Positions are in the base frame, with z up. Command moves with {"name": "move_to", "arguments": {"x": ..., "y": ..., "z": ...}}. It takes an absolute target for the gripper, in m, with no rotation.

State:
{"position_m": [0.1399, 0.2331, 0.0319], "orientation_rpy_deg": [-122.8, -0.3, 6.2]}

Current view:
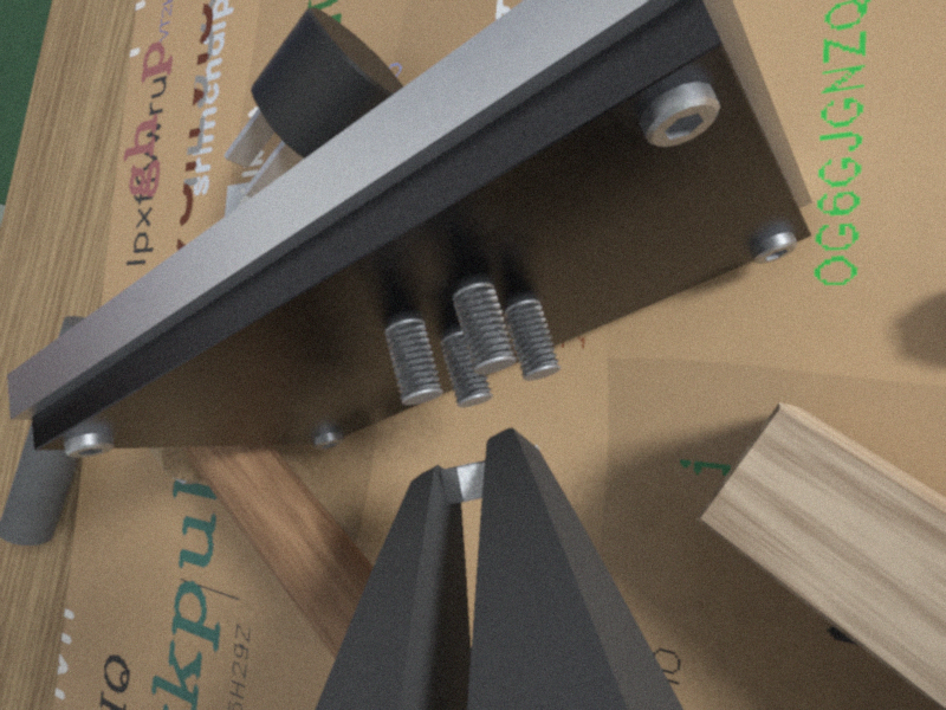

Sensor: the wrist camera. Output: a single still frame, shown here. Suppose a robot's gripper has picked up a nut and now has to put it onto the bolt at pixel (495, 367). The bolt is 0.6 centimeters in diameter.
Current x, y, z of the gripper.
[0.1399, 0.2331, 0.0319]
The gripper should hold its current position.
{"name": "move_to", "arguments": {"x": 0.1399, "y": 0.2331, "z": 0.0319}}
